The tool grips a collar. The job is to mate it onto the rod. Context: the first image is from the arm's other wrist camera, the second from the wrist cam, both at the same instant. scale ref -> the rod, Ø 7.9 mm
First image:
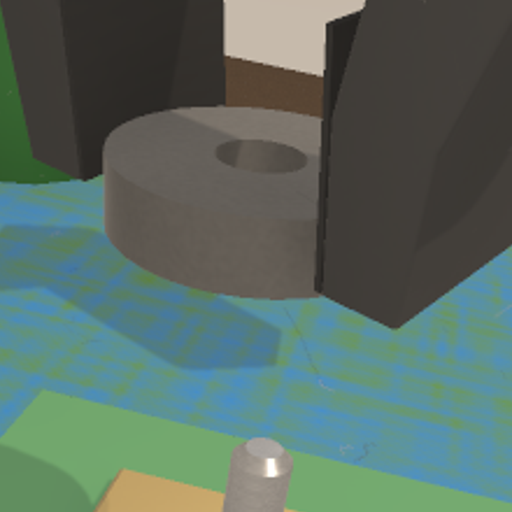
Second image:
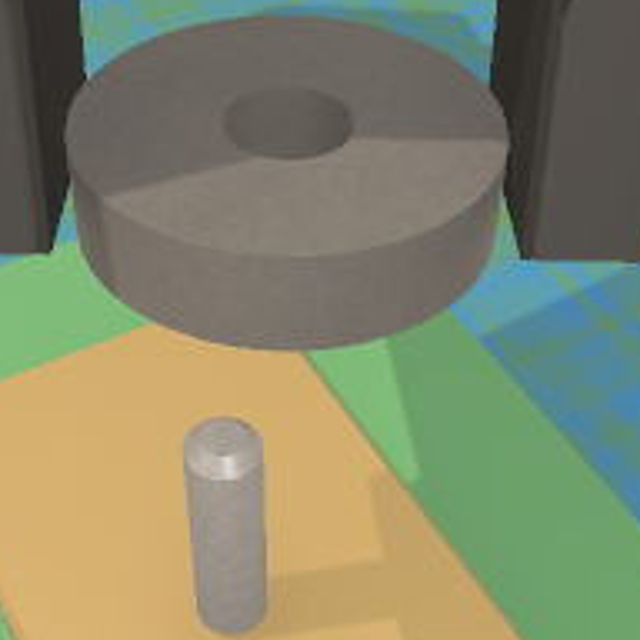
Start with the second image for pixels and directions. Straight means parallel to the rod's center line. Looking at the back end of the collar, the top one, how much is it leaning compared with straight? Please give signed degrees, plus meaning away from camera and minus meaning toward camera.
+5°

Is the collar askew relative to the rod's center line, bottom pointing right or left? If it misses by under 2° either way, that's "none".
none

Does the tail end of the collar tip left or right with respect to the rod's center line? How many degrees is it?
right, 1°

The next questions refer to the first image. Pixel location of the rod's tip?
(264, 448)

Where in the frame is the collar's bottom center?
(254, 230)

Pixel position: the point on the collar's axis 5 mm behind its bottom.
(258, 188)

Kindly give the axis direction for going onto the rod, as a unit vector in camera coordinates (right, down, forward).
[-0.17, 0.87, 0.47]

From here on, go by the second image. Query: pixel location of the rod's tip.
(222, 437)

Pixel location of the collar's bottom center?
(287, 216)

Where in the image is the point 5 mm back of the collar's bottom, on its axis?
(288, 164)

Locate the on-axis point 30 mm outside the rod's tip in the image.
(207, 192)

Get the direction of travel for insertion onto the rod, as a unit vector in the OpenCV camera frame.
[-0.03, 0.64, 0.77]

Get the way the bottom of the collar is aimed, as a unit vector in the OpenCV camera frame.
[-0.03, 0.71, 0.70]

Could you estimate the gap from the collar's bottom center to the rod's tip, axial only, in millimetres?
26.8 mm

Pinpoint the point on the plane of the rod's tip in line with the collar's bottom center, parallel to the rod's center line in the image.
(288, 430)

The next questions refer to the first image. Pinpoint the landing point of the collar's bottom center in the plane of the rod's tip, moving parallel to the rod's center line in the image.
(223, 427)
